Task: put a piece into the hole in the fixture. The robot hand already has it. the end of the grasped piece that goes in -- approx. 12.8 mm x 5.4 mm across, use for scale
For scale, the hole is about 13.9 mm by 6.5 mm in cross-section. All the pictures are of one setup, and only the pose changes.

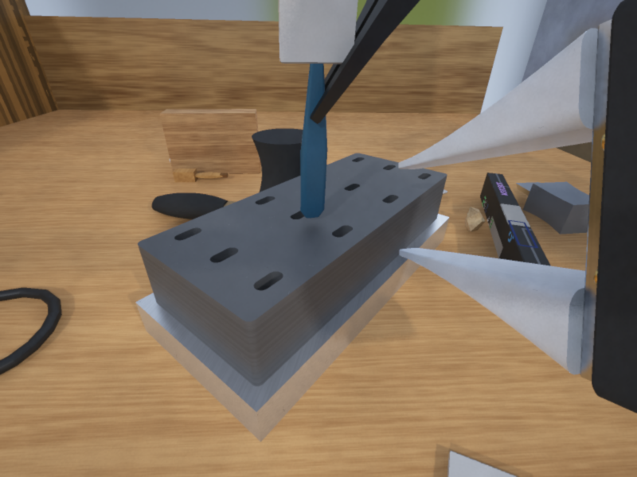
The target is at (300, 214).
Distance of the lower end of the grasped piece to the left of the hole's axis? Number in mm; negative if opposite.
-6.3

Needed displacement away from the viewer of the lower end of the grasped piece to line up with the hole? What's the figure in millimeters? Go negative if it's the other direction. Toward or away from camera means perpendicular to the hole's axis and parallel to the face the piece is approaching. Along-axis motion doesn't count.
8.5

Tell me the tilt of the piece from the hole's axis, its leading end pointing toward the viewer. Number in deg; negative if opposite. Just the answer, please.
-3

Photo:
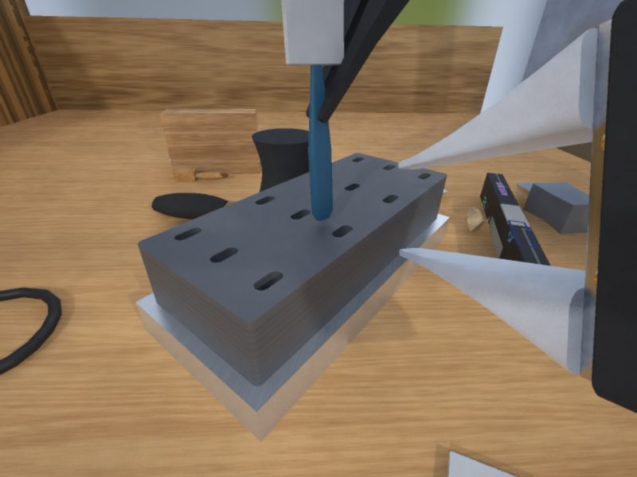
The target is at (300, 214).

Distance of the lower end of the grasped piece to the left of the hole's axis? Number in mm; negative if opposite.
-12.1

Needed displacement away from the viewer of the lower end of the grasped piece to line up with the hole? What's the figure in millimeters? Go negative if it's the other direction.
9.5

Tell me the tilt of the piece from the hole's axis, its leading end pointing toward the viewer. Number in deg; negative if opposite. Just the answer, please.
7

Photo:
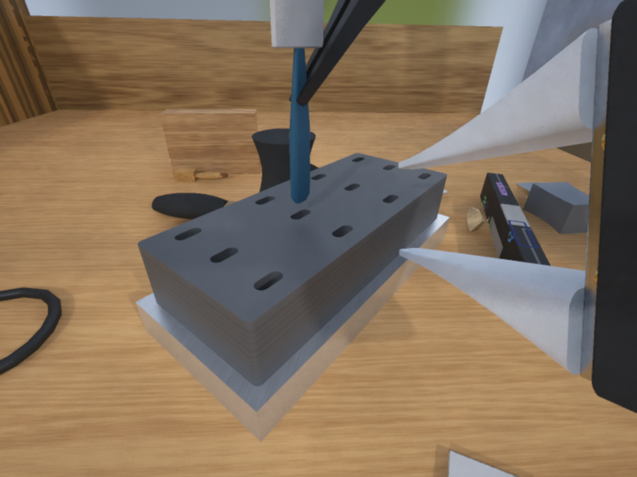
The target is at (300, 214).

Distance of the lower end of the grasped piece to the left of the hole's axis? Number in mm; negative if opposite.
0.0

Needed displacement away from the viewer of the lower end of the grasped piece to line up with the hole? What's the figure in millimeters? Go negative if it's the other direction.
0.1

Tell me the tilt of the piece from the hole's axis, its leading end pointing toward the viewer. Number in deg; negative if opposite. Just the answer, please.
0

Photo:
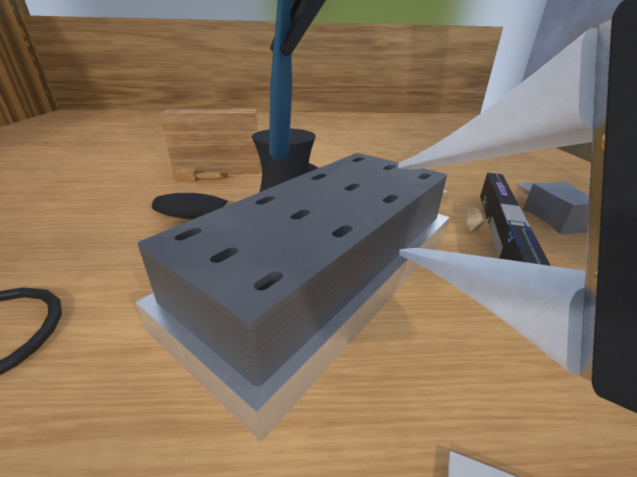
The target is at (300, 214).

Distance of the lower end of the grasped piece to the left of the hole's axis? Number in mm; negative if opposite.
10.9

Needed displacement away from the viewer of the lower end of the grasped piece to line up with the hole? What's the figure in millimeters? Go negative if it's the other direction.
-10.6

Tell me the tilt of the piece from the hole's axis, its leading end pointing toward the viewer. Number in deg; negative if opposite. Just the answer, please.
-5

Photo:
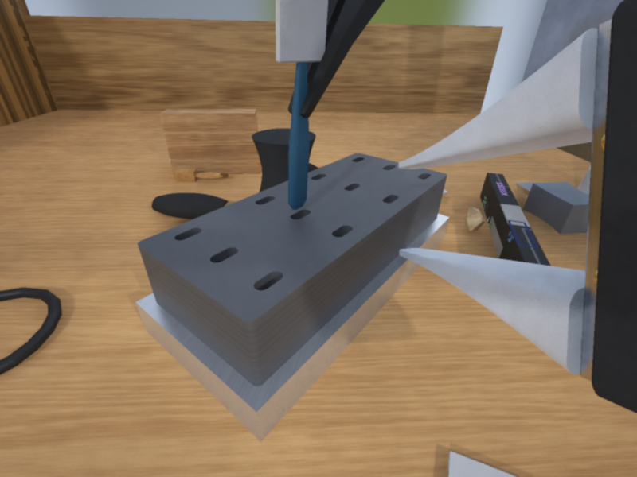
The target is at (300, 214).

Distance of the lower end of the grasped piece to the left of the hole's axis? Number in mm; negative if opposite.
1.8

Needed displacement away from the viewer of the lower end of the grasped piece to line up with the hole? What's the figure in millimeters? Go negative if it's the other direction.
-2.9

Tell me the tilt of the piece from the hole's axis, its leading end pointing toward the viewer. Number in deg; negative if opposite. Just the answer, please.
-1

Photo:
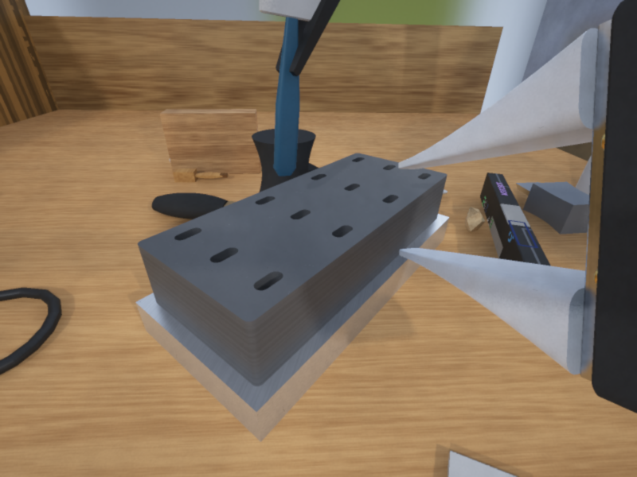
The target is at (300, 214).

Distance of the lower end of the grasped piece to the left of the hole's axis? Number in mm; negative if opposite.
8.3

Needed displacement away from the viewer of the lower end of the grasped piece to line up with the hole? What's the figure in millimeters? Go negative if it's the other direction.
-8.9

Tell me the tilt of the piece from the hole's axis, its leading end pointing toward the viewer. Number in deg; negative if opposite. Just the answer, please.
4

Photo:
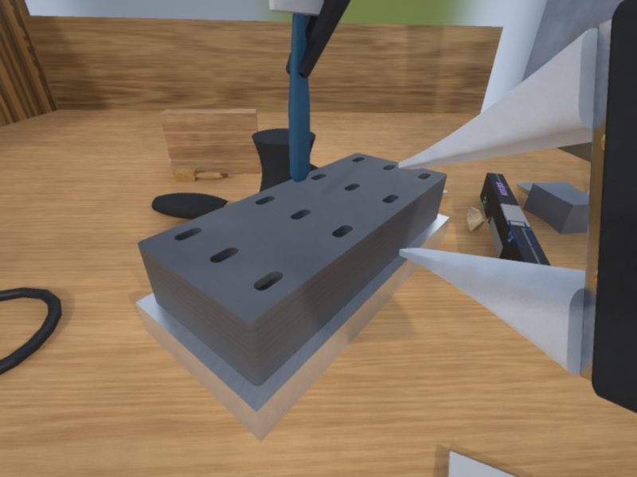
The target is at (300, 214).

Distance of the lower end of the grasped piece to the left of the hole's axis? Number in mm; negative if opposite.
0.0

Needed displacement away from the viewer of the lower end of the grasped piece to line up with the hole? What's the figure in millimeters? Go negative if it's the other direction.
0.0

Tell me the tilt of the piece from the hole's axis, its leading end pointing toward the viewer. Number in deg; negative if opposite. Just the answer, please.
0
